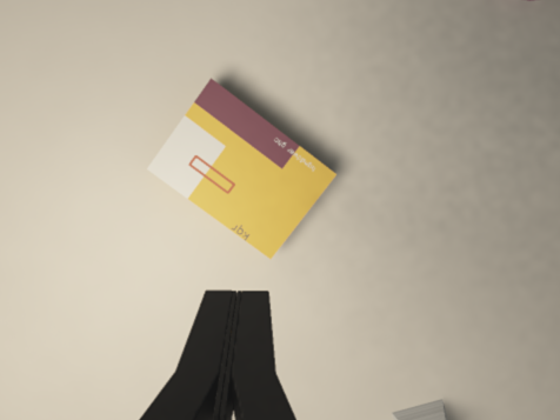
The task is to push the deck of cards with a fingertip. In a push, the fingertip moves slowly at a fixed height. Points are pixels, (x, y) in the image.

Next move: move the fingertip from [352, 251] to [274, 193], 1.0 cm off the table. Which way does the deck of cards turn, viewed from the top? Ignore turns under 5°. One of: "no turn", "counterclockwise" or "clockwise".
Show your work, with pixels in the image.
In the image, it goes mostly left.
The center of mass is at [243, 170].
The push's line passes through the center of mass.
Pushing left, through the center of mass, slides it with almost no turn.
Answer: no turn
